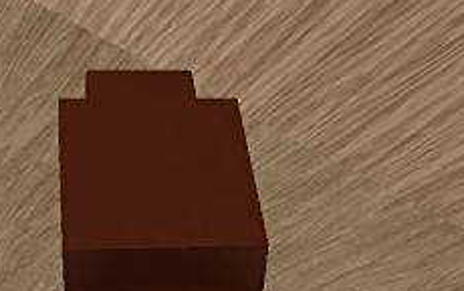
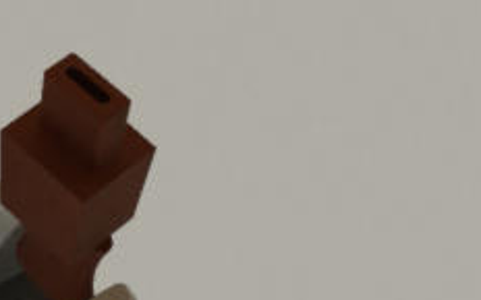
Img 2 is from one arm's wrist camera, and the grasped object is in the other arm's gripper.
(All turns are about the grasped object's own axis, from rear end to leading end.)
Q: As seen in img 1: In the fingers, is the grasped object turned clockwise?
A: Yes
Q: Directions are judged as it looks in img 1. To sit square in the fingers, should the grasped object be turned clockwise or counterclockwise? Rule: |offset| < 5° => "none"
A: Counterclockwise
